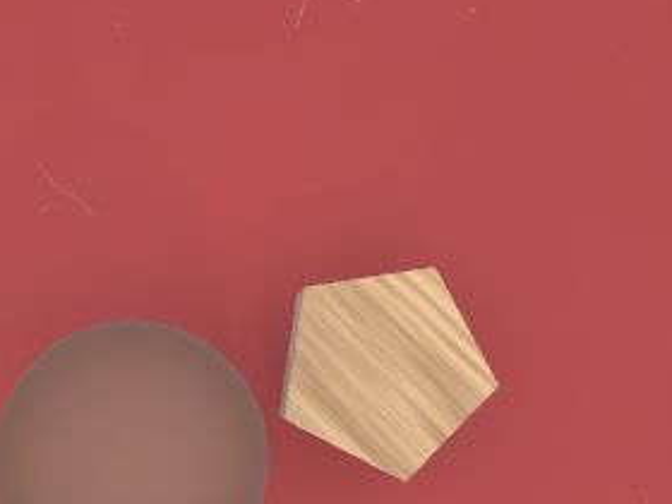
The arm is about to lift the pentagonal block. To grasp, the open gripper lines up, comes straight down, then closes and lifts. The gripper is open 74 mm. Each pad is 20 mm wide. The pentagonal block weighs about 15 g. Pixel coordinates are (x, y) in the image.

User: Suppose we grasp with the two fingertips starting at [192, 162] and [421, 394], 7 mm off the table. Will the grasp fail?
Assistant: Yes.
